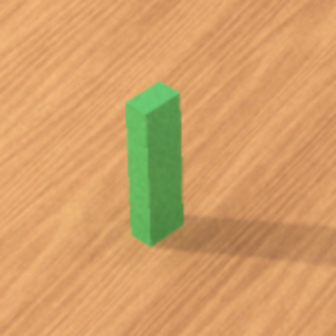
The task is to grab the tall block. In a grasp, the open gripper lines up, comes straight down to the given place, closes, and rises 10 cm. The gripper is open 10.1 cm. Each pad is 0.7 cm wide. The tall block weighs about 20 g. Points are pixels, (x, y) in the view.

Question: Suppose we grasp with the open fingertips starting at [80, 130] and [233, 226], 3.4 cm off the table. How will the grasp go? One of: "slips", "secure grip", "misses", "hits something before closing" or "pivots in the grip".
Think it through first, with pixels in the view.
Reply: Way in: clear.
The fingers overlap it by 4.3 cm from their tips.
Width at the pads: 1.3 cm
Once gripped, the pads press on it head-on.
Weight: about 20 g
Center of mass: [155, 165], 0.2 cm horizontally from the middle of where it's gripped
The pads can hold that.
Answer: secure grip
